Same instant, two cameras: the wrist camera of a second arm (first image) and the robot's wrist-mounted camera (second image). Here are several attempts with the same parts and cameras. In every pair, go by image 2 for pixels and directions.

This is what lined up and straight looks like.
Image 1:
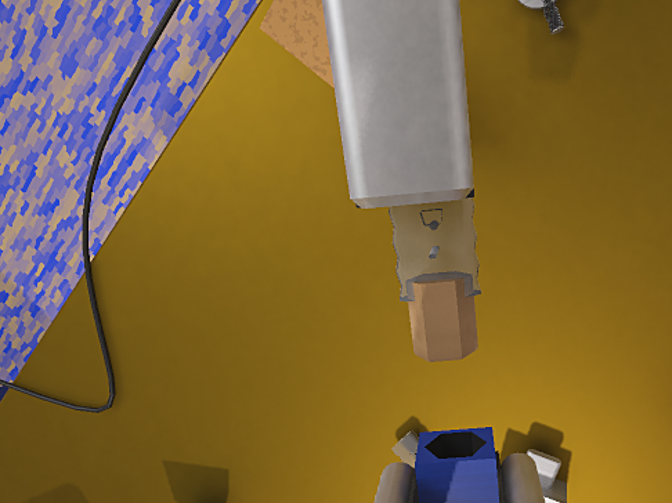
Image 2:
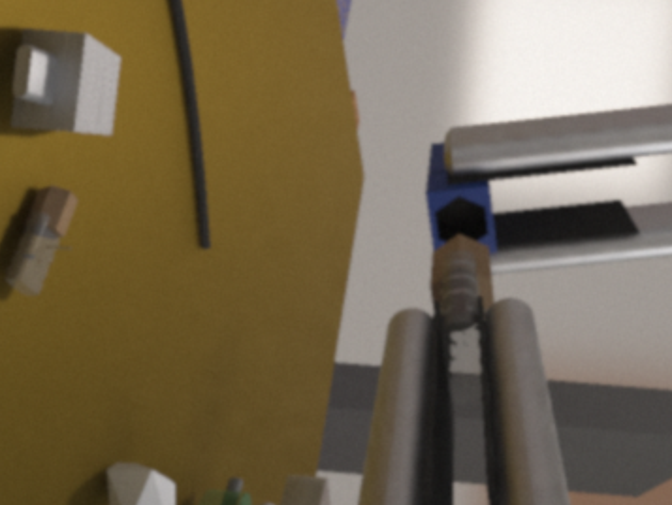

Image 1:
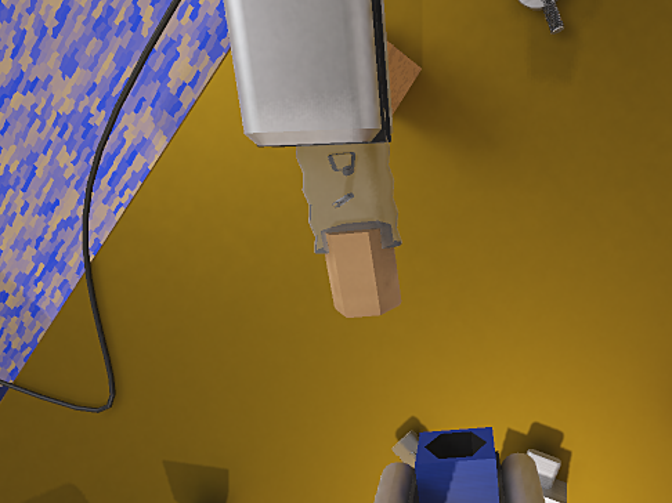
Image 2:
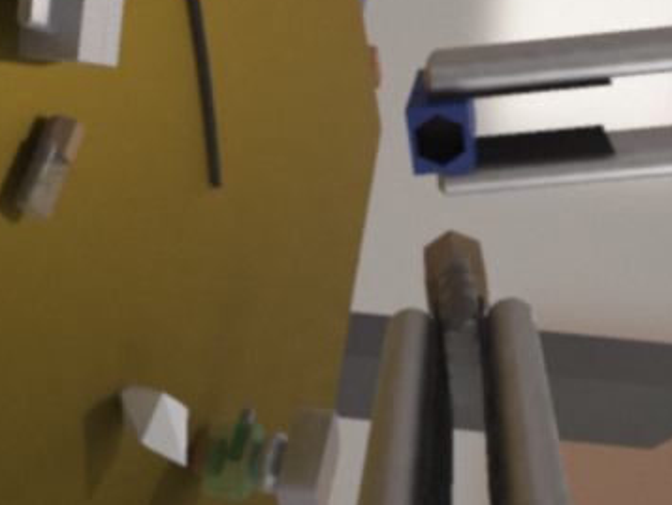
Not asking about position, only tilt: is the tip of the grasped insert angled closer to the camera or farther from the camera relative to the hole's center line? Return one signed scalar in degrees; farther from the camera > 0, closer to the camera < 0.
+1
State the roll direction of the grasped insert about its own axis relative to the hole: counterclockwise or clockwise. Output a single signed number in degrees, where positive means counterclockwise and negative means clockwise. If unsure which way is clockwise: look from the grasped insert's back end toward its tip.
-1
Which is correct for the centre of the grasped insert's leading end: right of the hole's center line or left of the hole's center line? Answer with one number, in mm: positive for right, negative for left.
+4.7
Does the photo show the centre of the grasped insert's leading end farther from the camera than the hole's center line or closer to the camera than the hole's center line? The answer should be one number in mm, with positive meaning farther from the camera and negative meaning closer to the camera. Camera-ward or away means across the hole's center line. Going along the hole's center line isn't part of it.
+10.8

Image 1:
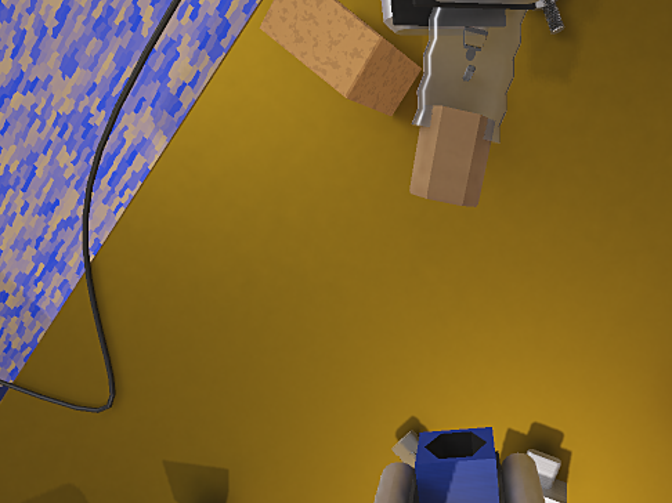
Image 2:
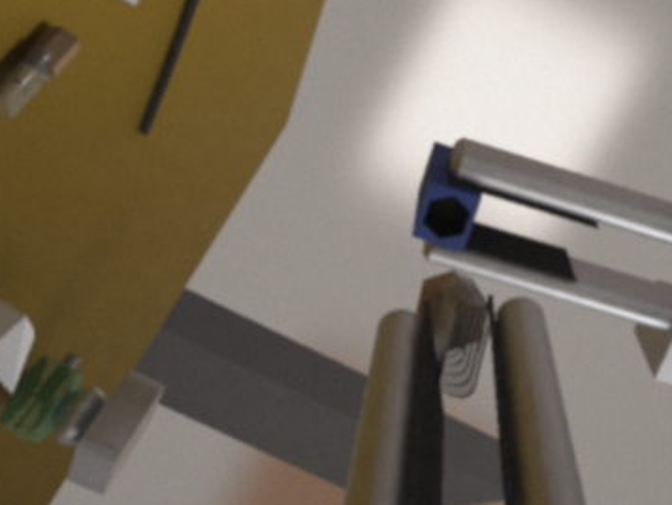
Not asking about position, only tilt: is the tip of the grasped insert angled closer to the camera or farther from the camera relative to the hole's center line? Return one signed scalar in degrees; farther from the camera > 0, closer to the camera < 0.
+16
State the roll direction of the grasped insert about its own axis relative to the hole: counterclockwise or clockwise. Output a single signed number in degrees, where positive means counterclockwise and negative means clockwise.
+4
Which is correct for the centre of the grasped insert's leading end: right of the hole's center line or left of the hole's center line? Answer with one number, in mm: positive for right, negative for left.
+0.5
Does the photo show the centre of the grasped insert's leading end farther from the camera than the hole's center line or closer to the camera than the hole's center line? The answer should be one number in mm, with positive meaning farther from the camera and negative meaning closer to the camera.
-1.9

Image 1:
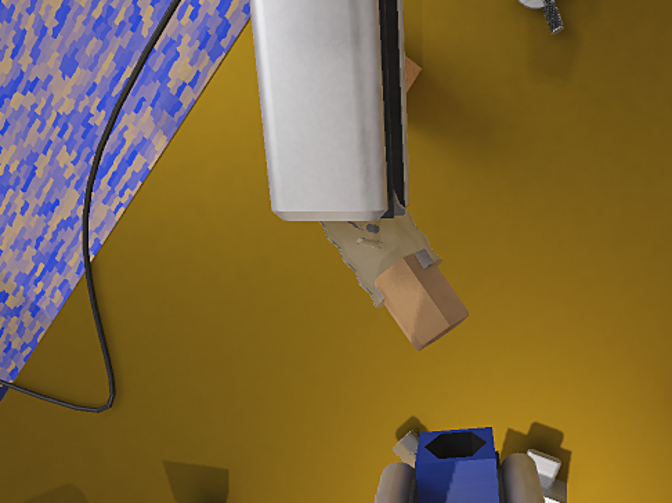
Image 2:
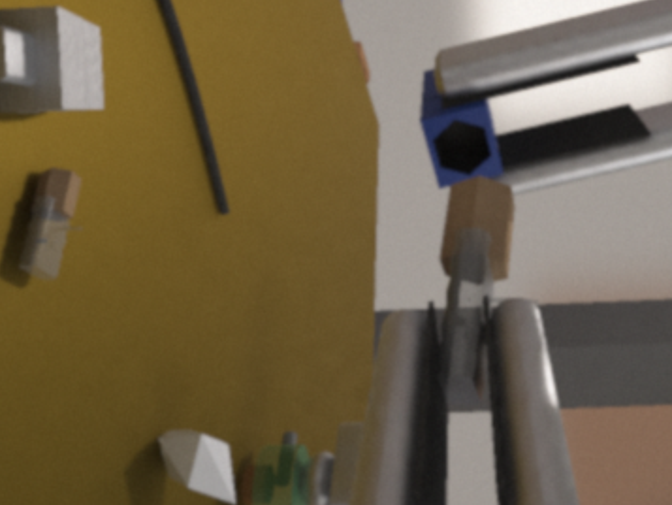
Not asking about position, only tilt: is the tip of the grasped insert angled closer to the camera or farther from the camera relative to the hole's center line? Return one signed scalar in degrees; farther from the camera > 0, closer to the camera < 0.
-33
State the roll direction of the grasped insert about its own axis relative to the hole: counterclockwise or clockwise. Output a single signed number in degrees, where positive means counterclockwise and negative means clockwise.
-7
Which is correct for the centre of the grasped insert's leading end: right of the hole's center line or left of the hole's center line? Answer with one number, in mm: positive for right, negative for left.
+2.7
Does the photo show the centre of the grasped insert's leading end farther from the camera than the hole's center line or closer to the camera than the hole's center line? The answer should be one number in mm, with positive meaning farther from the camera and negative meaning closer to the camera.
-0.4

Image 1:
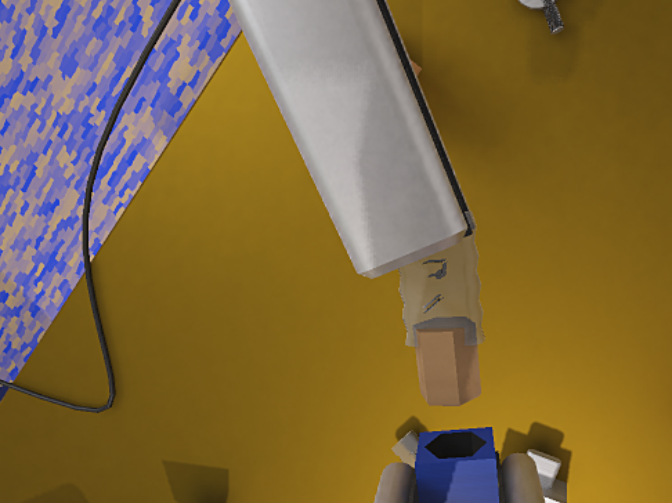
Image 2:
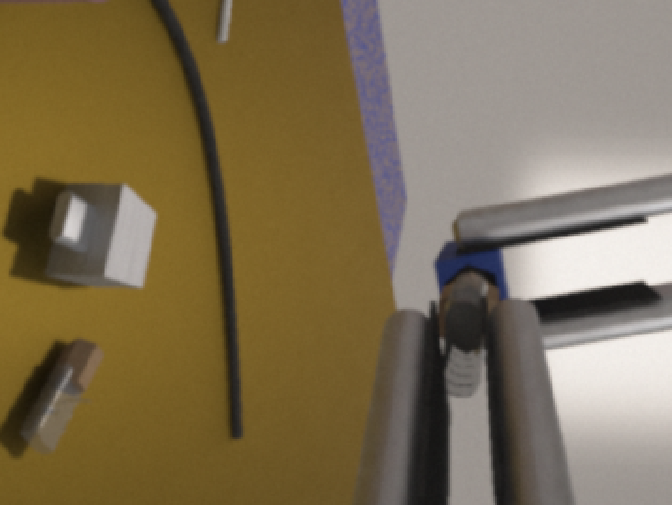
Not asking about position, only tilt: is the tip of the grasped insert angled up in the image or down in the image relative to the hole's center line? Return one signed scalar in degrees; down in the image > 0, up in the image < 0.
0
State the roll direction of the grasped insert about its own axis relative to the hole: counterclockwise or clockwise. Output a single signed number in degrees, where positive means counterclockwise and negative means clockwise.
-13
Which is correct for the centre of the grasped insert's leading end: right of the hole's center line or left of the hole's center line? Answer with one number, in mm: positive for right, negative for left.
0.0
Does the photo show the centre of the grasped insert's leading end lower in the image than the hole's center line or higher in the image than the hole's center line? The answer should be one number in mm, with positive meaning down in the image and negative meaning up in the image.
0.0

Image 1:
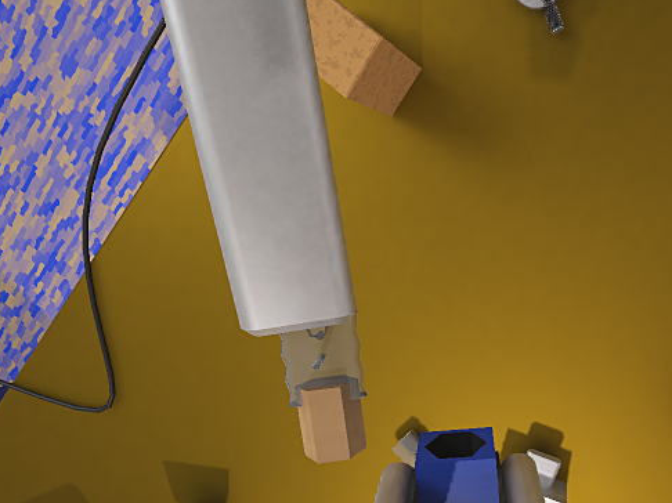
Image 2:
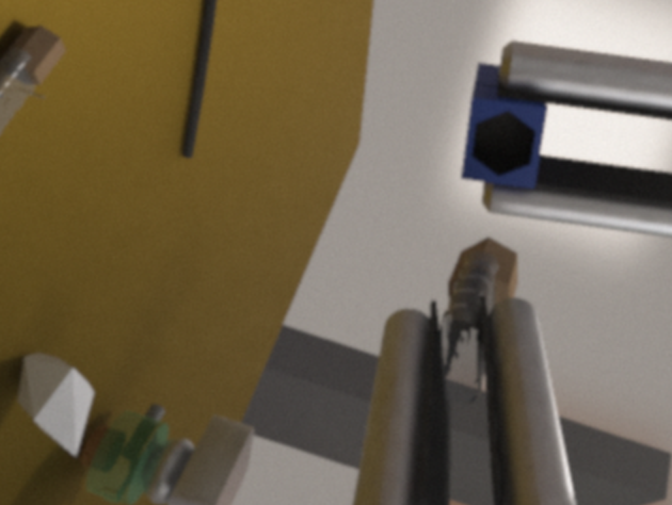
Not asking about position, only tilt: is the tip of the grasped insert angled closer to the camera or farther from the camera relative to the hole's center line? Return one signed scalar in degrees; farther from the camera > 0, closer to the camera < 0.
0
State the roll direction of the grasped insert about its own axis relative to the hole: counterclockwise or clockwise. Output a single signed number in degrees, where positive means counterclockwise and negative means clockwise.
+9
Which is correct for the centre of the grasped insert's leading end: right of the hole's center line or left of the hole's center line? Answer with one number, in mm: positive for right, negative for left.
-1.7
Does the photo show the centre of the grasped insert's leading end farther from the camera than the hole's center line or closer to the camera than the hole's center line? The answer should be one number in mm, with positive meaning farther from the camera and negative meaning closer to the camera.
+21.2
